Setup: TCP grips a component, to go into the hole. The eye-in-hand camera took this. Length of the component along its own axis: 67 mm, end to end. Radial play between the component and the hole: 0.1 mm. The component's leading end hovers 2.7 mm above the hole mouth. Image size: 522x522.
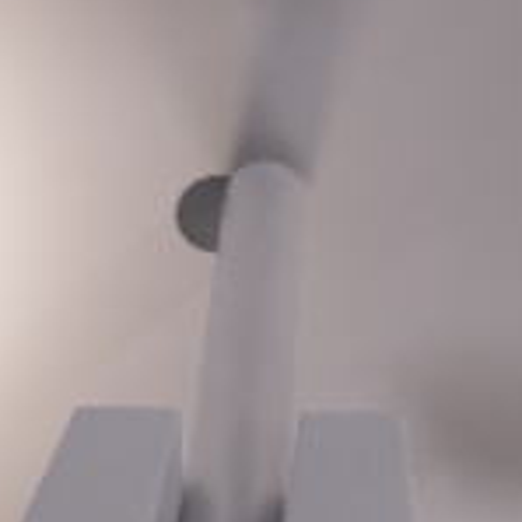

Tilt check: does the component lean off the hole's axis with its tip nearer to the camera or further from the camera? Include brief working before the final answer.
If it were straight, the component would be seen about 24° from end-on
It's seen about 21° from end-on
Its rear end leans 24 - 21 = 3° nearer to the camera, so its tip points further from the camera
Answer: further

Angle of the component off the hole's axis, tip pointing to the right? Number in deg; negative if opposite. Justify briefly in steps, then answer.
Tip at [266, 201]
50 mm back along its center line: [239, 483]
If it were straight, that would be at [323, 514]
The difference has a component of 77.7 px to the left
At about 15.71 px/mm, that's 77.7 / 15.71 = 4.9 mm
Its rear end leans asin(4.9 / 50) = 6° that way, so its tip points to the right
Answer: 6

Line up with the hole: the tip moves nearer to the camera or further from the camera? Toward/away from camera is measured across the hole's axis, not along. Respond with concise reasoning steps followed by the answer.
Tip at [266, 201], hole at [218, 214]
Gap along the axis ≈ 2.7 mm
Pushed straight in, it lands at [263, 188]
Its miss has a component of 18.9 px nearer to the camera
Scale that way ≈ 10.91 px/mm
Offset = 18.9 / 10.91 = 1.7 mm
Answer: further
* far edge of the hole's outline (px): [224, 252]
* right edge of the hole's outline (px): [260, 208]
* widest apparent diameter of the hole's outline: 85 px
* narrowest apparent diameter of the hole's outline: 78 px
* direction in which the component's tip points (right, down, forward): [-0.02, -0.47, 0.88]
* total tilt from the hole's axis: 7 degrees
